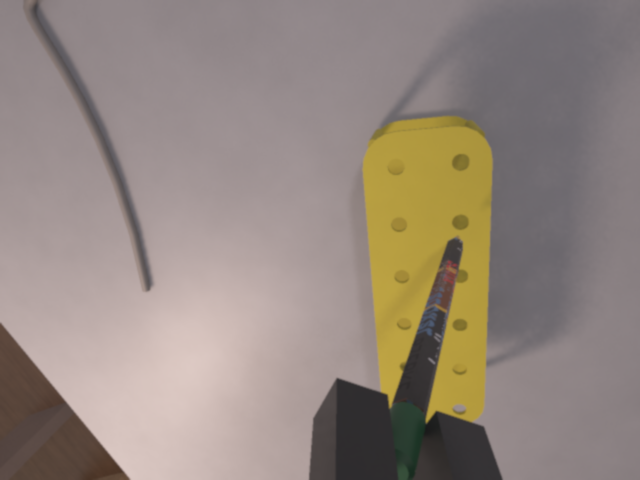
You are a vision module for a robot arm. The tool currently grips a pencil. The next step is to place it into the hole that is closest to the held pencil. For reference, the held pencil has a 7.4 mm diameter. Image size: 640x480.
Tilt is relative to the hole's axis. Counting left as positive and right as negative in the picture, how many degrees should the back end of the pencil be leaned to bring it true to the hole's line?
-7.6°
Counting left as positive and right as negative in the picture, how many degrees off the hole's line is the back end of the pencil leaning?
7.6°
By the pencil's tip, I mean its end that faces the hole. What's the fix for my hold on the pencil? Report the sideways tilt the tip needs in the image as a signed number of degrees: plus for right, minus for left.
-7.6°
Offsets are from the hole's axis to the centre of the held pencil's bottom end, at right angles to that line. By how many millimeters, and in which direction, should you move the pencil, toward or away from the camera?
3.2 mm toward the camera
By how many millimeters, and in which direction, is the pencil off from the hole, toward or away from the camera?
3.2 mm away from the camera
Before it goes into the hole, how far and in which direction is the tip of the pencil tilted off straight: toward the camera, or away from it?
7.7° away from the camera
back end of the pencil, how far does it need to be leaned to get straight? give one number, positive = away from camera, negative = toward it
+7.7°
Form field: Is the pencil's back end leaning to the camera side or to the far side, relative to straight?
The back end leans 7.7° to the camera side.
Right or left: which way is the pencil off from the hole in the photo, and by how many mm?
Left, 2.7 mm
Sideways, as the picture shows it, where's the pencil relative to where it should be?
Too far left
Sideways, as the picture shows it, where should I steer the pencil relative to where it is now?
Further right
